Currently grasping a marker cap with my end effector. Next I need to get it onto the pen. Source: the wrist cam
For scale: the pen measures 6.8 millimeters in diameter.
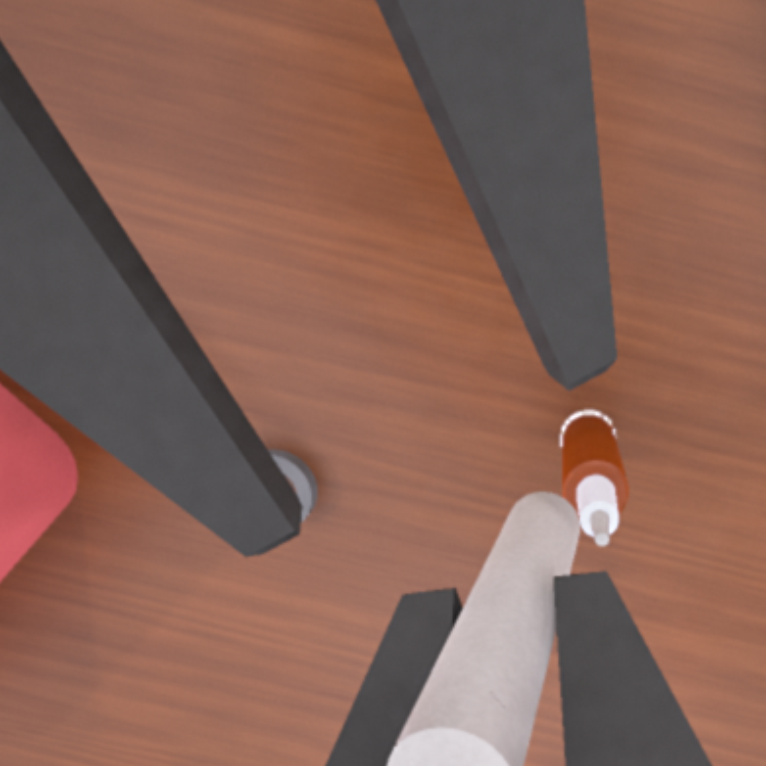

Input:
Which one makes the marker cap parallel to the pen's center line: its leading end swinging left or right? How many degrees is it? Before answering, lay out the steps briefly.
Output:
Leading end at (544, 525)
50 mm back along its center line: (469, 731)
If it were straight, that would be at (533, 727)
The difference has a component of 64.4 px left
At about 11.77 px/mm, that's 64.4 / 11.77 = 5.5 mm
Its tail end leans asin(5.5 / 50) = 6° that way, so its leading end points right
So: 6 degrees left
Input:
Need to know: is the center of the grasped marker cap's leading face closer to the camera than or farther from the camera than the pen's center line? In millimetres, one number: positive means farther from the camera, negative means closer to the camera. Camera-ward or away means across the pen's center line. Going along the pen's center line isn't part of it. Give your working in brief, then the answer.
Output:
Leading end at (544, 525), pen at (602, 539)
Gap along the axis ≈ 6.1 mm
Pushed straight on, it lands at (544, 511)
Its miss has a component of 30.7 px closer to the camera
Scale that way ≈ 6.29 px/mm
Offset = 30.7 / 6.29 = 4.9 mm
So: -4.9
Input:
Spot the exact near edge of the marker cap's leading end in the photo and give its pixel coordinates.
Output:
(541, 491)
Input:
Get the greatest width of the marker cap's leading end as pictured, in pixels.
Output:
72
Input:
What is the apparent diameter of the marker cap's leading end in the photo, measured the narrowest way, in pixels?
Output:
66
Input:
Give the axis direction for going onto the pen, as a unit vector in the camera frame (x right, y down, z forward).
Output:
[0.06, -0.36, 0.93]
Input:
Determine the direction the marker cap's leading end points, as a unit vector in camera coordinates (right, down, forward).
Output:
[0.17, -0.37, 0.91]
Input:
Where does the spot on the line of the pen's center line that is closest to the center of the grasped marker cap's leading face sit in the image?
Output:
(604, 554)
